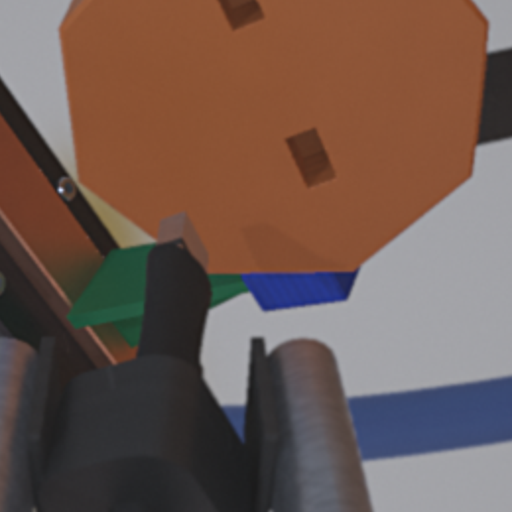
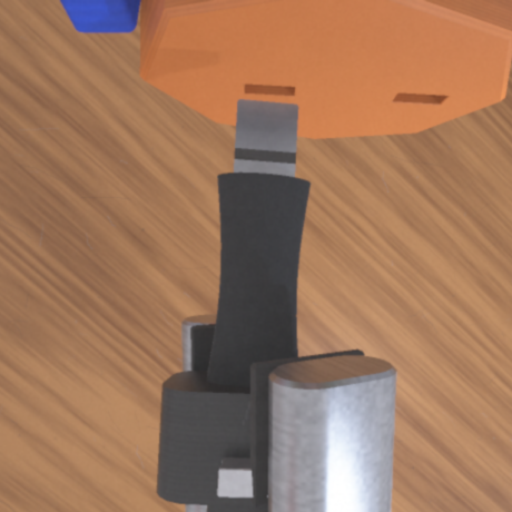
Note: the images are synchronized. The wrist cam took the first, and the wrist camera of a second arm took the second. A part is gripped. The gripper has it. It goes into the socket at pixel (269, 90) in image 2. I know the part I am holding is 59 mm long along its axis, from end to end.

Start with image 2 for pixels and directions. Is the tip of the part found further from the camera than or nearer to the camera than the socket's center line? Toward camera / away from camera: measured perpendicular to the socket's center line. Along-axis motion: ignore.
nearer
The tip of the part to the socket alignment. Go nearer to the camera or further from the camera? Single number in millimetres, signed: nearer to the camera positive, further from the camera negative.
-19
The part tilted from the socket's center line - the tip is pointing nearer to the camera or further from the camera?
further
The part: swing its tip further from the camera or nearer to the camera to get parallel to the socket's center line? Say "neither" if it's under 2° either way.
nearer
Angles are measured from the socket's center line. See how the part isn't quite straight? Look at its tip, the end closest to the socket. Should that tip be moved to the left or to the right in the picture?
Left
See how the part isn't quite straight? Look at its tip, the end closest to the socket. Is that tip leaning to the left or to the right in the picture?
Right
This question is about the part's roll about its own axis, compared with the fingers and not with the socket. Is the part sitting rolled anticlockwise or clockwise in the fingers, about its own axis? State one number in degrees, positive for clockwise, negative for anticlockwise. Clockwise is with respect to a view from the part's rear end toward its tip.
-26
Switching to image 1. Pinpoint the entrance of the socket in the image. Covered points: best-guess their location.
[311, 159]
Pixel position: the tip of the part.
[185, 235]
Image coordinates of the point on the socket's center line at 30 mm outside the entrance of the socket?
[333, 288]
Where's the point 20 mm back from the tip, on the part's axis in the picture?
[172, 336]
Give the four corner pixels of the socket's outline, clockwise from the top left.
[284, 139], [315, 127], [337, 178], [307, 189]
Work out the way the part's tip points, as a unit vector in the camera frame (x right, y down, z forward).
[0.10, -0.67, 0.74]
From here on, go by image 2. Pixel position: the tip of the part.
[268, 106]
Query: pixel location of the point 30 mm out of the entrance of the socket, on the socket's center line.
[264, 271]
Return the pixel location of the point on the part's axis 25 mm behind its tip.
[257, 300]
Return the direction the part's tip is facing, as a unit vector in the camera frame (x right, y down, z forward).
[0.05, -1.00, 0.00]
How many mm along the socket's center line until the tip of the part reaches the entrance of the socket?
9 mm
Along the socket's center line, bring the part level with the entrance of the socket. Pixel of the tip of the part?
[270, 37]
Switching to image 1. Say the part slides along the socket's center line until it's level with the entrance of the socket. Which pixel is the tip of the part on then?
[187, 202]
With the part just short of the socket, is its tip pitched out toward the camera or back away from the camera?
Out toward the camera
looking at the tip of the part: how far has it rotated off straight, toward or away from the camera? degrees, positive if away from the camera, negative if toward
-3°
